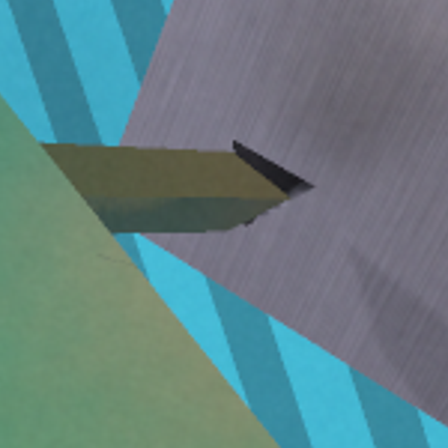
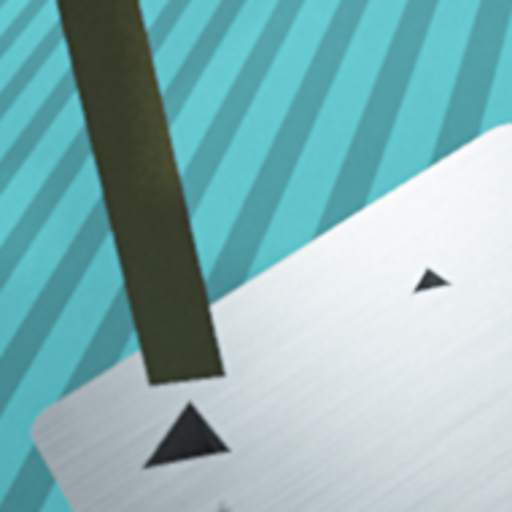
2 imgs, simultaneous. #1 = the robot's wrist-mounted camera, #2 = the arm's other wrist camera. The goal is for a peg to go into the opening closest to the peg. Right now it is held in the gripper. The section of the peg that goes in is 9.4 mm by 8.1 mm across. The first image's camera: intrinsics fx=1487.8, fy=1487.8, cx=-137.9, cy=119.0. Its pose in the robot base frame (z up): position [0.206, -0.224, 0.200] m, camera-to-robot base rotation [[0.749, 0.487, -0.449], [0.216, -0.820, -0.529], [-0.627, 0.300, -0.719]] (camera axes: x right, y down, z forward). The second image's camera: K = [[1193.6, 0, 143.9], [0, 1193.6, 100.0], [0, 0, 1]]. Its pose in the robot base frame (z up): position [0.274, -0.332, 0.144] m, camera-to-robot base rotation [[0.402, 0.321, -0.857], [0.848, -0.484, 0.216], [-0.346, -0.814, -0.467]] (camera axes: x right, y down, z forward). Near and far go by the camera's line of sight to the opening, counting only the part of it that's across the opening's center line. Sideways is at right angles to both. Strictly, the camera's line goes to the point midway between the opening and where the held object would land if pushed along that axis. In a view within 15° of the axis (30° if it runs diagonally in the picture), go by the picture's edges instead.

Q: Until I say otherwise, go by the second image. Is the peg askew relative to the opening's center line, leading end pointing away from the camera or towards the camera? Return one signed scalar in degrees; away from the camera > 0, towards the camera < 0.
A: -17

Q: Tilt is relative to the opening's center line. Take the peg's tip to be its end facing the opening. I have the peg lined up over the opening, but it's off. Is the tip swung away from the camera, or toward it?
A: Toward the camera.

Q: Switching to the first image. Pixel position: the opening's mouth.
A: [263, 184]

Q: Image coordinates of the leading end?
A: [249, 193]

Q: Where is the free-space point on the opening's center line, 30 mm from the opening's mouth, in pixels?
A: [143, 276]

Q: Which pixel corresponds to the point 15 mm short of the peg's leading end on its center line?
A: [173, 192]

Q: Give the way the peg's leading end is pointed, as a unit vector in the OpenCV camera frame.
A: [0.73, 0.04, 0.68]

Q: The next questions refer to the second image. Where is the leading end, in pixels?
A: [191, 372]

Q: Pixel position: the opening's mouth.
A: [187, 439]

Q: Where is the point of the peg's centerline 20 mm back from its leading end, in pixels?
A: [153, 211]

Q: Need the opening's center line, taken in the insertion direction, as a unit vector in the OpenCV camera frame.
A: [0.35, 0.81, 0.47]

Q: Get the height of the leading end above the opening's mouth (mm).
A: 10

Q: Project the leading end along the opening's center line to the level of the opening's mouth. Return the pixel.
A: [218, 429]

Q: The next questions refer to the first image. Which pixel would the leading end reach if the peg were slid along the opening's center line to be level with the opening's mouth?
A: [285, 166]
